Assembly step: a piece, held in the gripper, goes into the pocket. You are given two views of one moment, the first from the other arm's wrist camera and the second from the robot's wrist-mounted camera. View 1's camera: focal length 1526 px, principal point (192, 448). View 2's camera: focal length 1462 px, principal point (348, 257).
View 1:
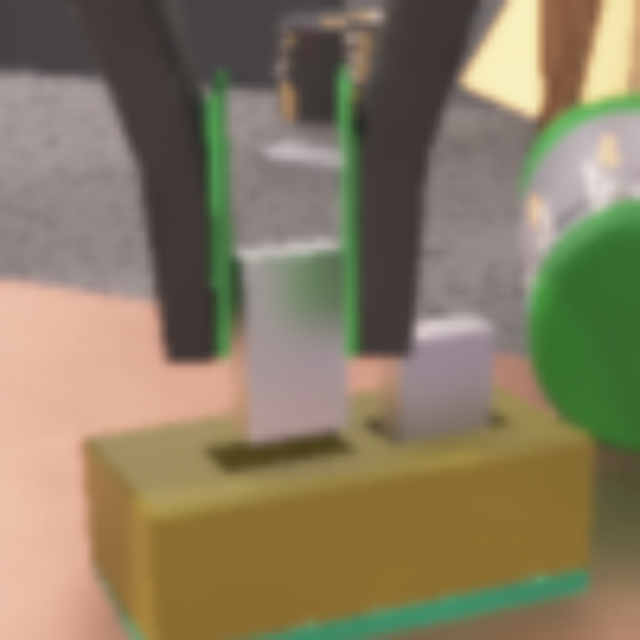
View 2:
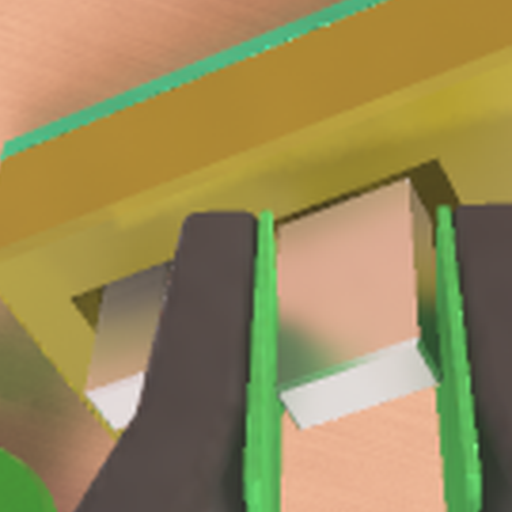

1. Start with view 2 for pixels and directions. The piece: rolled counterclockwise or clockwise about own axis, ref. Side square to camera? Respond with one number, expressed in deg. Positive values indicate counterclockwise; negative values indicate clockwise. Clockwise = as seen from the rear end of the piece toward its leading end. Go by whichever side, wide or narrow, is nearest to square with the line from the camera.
24

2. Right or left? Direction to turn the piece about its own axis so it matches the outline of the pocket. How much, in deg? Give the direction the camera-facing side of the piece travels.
0 degrees

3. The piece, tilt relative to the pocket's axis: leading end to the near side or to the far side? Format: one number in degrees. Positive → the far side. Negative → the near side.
0

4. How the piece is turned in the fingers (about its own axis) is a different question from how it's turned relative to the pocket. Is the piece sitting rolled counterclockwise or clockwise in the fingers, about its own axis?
counterclockwise

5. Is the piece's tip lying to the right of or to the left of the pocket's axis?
left

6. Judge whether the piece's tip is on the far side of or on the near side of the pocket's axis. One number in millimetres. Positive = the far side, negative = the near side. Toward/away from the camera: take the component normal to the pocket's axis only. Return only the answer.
-4.6
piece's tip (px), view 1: (291, 431)
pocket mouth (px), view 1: (278, 449)
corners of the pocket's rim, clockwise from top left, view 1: (199, 448), (326, 426), (359, 451), (227, 474)
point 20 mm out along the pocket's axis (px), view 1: (274, 320)
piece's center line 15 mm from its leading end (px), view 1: (289, 332)
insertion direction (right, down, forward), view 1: [0.05, 0.94, 0.35]
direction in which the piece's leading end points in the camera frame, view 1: [0.04, 0.93, 0.35]
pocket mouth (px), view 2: (373, 228)
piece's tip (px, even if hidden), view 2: (355, 220)
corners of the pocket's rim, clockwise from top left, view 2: (268, 222), (437, 157), (477, 235), (312, 294)
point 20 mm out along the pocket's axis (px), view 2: (378, 345)
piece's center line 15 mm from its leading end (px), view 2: (356, 308)
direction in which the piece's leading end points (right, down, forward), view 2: [-0.01, -0.61, 0.79]
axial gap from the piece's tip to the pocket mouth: 4.5 mm
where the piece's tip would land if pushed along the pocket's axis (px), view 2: (354, 196)
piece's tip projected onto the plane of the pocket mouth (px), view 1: (292, 460)
